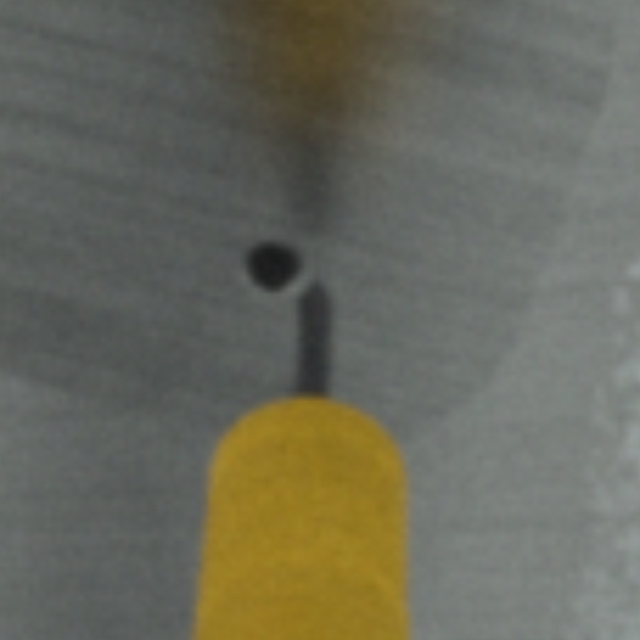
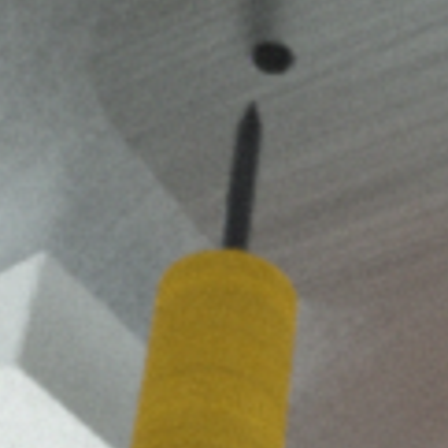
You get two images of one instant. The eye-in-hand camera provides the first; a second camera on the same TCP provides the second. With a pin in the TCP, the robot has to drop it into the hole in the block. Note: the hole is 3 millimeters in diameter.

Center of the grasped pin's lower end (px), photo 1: (317, 279)
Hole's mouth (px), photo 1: (272, 269)
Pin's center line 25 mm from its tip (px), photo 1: (305, 557)
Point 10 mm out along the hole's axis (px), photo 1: (265, 365)
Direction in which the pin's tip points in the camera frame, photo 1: [0.02, -0.48, 0.88]
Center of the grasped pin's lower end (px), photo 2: (252, 102)
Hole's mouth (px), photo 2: (272, 60)
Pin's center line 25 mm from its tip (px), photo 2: (217, 372)
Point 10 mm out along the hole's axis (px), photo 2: (261, 154)
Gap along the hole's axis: 2.2 mm
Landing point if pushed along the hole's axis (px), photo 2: (255, 83)
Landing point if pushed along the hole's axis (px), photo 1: (317, 259)
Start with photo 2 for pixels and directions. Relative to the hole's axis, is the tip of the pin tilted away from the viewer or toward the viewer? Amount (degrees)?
0.0°
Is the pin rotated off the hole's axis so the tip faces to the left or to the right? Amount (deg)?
0.0°
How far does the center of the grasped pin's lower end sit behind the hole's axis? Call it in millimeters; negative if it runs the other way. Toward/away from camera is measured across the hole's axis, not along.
2.2
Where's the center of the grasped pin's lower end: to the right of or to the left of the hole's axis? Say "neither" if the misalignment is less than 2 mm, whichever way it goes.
neither
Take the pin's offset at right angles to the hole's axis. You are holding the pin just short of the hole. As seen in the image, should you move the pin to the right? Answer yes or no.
Yes
